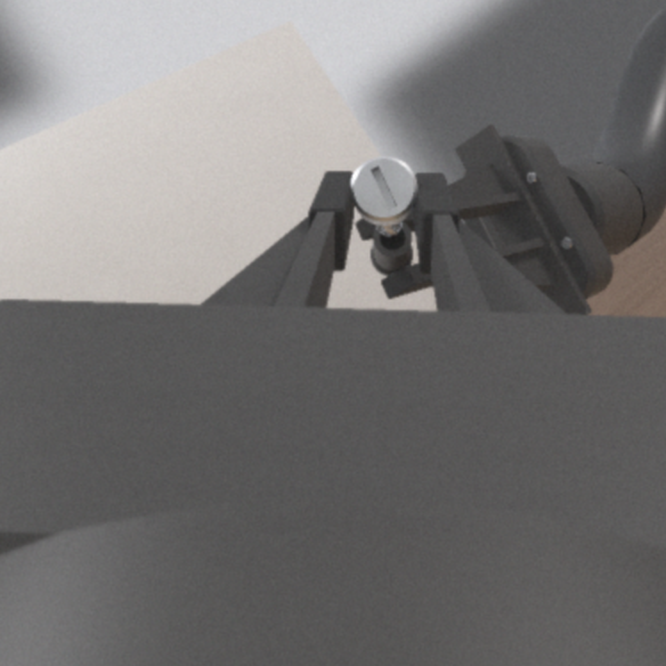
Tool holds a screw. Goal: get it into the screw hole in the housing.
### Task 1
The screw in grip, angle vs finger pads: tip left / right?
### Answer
Right
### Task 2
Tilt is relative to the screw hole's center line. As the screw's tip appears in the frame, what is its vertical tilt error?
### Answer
Tip tilted up
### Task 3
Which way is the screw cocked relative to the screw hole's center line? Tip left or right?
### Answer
Right
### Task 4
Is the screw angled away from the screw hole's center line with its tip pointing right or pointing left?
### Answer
Right
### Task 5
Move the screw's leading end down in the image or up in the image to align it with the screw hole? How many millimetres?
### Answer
0.5 mm down
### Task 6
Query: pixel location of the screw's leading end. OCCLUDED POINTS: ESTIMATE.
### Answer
(388, 222)
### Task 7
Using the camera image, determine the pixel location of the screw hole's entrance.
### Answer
(392, 237)
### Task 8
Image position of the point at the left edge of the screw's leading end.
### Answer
(375, 222)
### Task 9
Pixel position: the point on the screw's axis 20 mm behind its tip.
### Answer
(386, 207)
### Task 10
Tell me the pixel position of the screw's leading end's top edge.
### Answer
(388, 209)
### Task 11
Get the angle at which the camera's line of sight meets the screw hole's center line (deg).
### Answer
12
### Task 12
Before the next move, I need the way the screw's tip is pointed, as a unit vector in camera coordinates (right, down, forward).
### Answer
[0.07, 0.22, 0.97]
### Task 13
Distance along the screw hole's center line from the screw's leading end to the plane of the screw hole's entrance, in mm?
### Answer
Unclear when looking along the axis: probably 1 to 22 mm. A side view would help.
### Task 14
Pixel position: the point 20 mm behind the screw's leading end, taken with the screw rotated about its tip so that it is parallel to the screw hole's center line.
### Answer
(389, 204)
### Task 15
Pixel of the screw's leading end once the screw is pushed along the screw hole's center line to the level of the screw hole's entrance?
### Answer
(388, 236)
